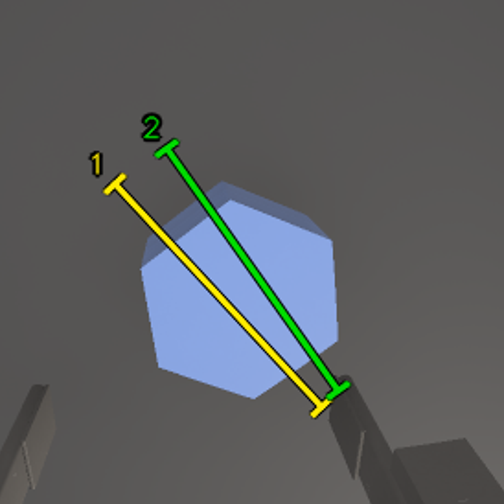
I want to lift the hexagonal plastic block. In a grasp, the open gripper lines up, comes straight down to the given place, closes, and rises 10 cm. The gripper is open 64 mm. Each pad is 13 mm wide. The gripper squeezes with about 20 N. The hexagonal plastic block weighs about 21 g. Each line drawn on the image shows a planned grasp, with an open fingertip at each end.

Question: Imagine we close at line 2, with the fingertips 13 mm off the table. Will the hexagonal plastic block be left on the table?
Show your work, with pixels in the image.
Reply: Open fingertips: (166, 148) and (338, 390)
Way in: clear.
The fingers overlap it by 8 mm from their tips.
Width at the pads: 34 mm
Once gripped, the pads press on it head-on.
Weight: about 21 g
Center of mass: (238, 287), 5 mm horizontally from the middle of where it's gripped
The pads can hold that.
Answer: No
